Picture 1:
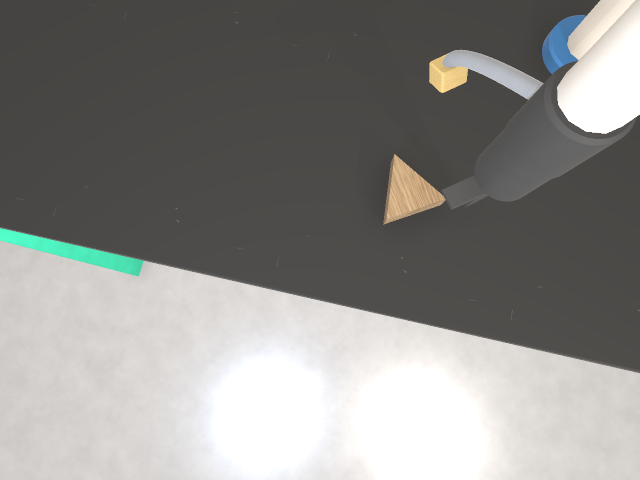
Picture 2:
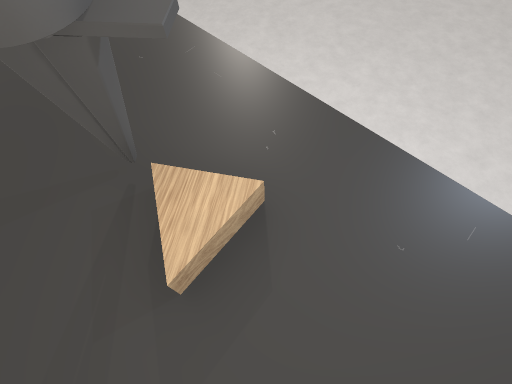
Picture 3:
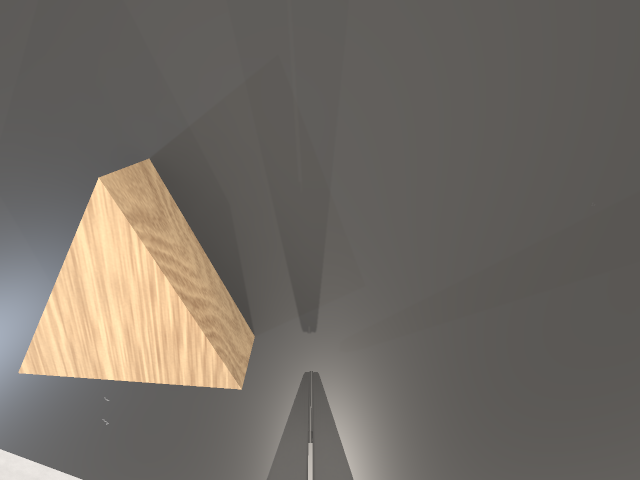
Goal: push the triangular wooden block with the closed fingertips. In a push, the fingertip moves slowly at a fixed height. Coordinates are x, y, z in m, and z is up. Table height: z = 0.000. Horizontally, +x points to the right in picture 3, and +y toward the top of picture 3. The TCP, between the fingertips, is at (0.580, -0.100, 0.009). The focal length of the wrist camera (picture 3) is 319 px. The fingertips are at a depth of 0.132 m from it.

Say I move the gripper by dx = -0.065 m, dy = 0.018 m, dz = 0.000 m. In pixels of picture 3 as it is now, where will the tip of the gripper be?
(142, 344)

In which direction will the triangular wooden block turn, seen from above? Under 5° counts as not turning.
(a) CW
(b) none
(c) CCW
b
